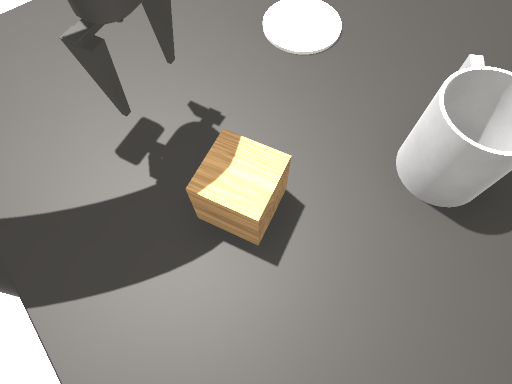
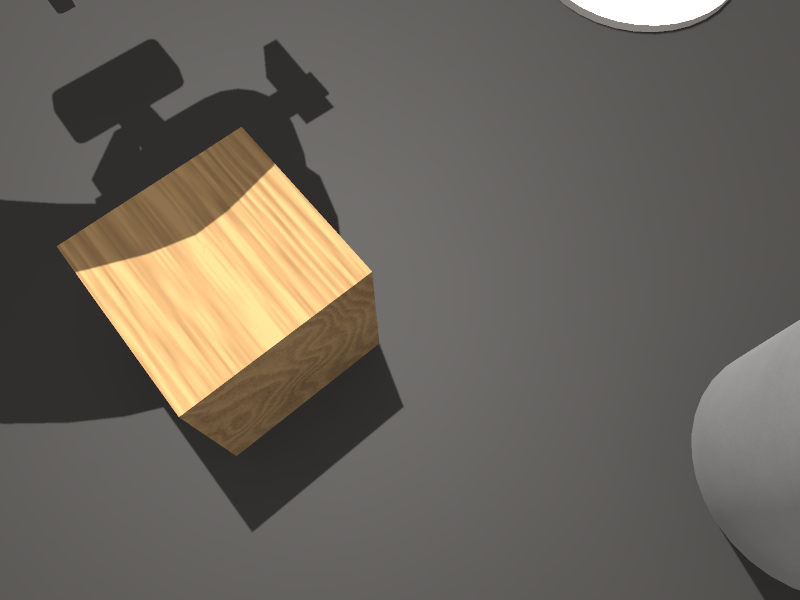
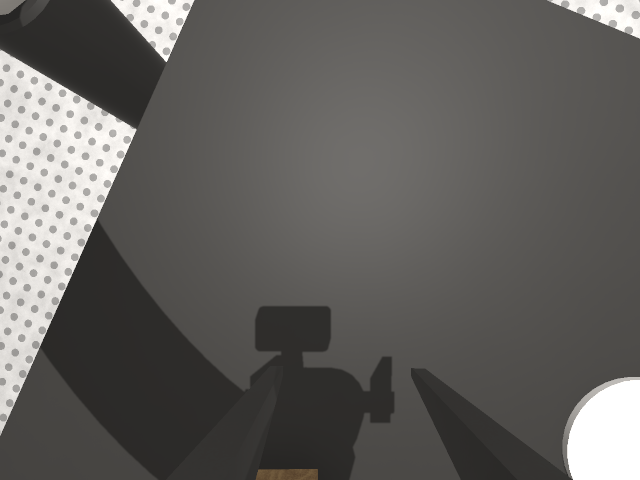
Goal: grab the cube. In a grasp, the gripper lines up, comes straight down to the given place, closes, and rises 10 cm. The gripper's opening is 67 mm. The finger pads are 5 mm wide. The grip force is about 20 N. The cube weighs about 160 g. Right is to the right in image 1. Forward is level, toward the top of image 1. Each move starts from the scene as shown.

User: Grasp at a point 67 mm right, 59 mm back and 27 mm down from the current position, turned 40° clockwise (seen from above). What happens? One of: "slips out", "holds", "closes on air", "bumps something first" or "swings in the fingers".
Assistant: slips out

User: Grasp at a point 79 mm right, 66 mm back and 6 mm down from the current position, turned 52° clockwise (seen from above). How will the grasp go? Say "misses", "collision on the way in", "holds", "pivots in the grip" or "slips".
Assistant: slips
